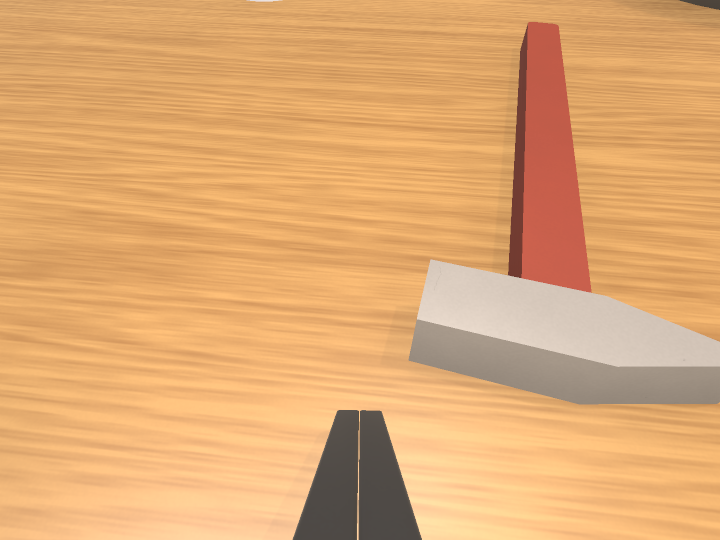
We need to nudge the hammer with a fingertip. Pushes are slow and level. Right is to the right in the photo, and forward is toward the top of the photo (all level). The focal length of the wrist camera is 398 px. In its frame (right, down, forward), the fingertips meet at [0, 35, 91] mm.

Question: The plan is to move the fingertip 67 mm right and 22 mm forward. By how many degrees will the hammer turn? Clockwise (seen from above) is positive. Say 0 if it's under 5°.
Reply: -11

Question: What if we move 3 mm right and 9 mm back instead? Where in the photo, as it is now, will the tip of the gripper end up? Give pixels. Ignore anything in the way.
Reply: [373, 463]

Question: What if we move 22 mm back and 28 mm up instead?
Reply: [362, 510]
